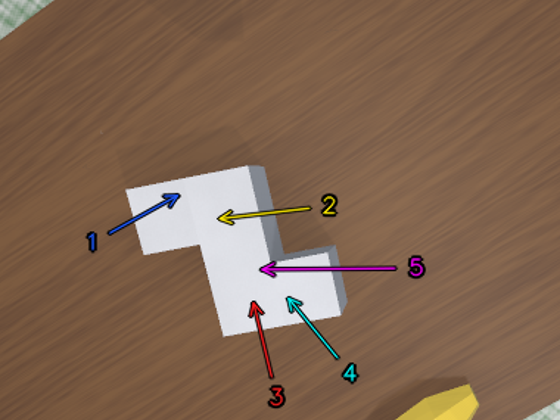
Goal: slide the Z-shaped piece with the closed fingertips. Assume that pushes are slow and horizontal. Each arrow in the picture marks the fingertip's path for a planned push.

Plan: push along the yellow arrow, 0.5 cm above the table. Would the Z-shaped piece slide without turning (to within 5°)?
No.
